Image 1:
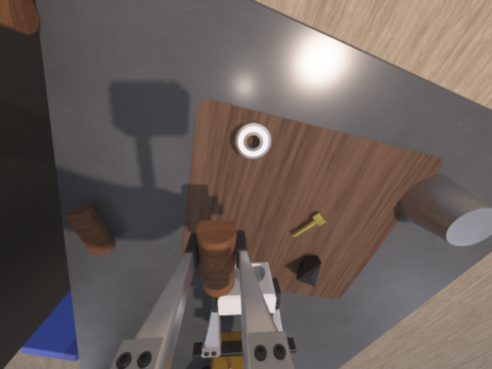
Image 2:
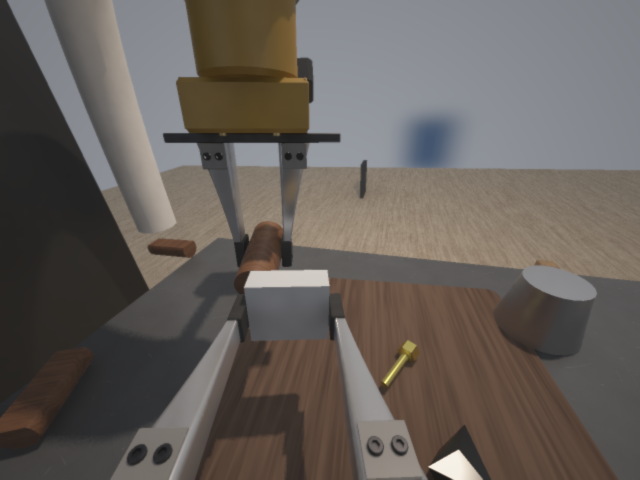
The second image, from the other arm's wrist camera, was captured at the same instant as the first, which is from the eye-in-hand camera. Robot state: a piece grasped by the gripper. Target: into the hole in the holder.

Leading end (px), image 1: (218, 281)
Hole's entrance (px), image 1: (249, 271)
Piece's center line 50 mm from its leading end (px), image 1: (217, 243)
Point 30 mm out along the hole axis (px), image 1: (249, 246)
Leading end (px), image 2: (254, 286)
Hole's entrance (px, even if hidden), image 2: (296, 303)
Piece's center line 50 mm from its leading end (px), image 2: (266, 245)
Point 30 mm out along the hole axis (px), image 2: (298, 280)
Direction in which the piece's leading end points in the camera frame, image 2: [0.00, 0.57, -0.82]
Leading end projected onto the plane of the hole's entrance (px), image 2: (254, 288)
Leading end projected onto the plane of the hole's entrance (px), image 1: (218, 283)
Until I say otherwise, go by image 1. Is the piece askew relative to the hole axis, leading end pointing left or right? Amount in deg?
Left, 1.7°
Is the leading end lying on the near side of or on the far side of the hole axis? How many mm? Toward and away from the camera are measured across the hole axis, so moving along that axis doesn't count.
Near side, 13.0 mm
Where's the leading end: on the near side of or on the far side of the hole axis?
Near side
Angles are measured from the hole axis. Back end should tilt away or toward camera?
away
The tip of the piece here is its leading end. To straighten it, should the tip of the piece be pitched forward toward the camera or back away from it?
The tip should be pitched forward toward the camera.
